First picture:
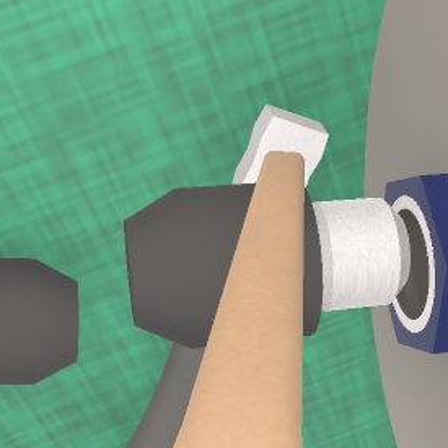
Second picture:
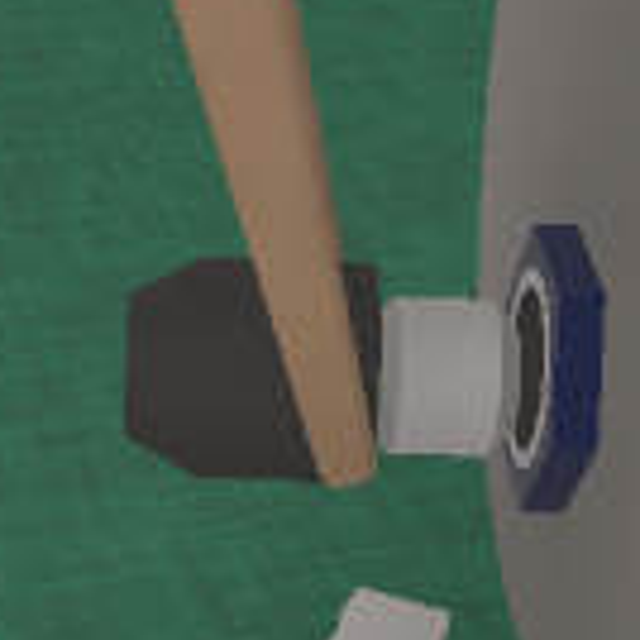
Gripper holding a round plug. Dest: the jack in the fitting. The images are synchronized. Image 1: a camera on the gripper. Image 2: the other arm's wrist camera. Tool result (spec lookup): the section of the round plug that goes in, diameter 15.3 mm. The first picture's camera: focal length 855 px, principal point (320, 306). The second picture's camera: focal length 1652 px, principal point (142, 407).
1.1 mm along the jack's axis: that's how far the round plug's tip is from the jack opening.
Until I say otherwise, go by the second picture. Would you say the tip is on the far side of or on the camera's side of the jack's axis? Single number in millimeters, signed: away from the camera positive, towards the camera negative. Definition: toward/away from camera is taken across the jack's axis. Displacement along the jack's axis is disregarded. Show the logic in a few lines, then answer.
The second picture: tip at (509, 379), jack at (526, 368)
The first picture: tip at (396, 250), jack at (408, 264)
Let g be the gap along the axis, d the offset away from the second picture's camera, and s the offset downward in the second picture
s ≈ 1.2 mm
In the second picture it looks 1.5 mm out along the axis: 0.98 g + 0.21 d = 1.5
In the first picture it looks -2.2 mm across the axis (down is positive): -1.0 d - 0.04 s = -2.2
Solving: g = 1.1 mm, d = 2.2 mm
Answer: 2.2
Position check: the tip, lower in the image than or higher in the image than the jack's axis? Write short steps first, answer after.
Tip at (509, 379), jack at (526, 368)
Gap along the axis ≈ 1.1 mm
Pushed straight in, it lands at (521, 379)
Its miss has a component of 11.9 px down in the image
Scale that way ≈ 10.24 px/mm
Offset = 11.9 / 10.24 = 1.2 mm
Answer: Lower
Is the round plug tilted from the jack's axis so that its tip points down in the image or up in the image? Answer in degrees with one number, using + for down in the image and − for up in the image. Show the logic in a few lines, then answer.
Tip at (509, 379)
30 mm back along its center line: (204, 367)
If it were straight, that would be at (204, 367)
The difference has a component of 0.0 px up in the image
At about 10.13 px/mm, that's 0.0 / 10.13 = 0.0 mm
Its tail end leans asin(0.0 / 30) = 0° that way
Answer: 0
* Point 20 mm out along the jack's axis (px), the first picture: (270, 277)
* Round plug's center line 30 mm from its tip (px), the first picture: (187, 268)
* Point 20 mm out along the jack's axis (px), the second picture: (320, 360)
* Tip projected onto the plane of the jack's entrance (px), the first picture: (404, 249)
